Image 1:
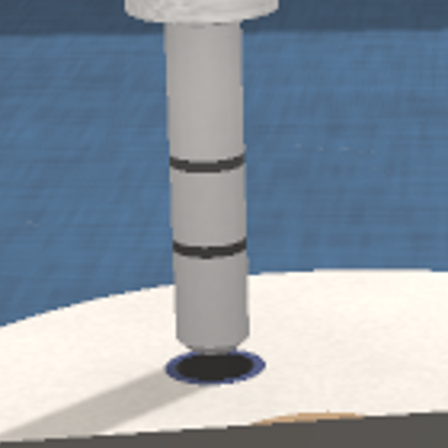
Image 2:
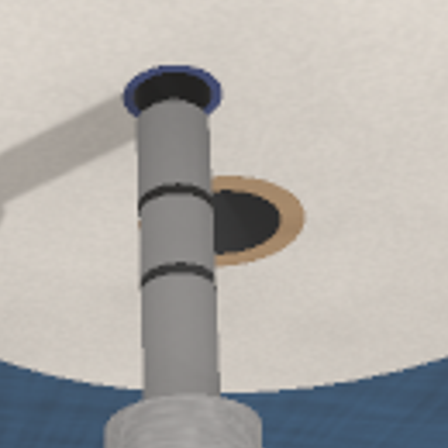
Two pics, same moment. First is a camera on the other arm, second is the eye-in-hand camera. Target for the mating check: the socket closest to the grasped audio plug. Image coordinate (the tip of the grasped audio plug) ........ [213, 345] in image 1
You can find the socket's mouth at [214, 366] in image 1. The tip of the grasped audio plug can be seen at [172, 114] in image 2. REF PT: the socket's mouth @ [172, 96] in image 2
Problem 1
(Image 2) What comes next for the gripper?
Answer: It's lined up and straight, so push it straight in.
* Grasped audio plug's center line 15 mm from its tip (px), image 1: [207, 179]
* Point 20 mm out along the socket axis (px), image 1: [205, 144]
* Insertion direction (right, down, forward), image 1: [0.04, 0.97, 0.26]
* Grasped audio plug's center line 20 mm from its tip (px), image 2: [179, 319]
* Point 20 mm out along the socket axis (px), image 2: [177, 298]
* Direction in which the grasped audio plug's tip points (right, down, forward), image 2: [-0.01, -0.95, 0.30]
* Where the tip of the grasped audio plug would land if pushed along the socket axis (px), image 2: [171, 95]
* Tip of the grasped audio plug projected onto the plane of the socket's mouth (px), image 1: [213, 366]
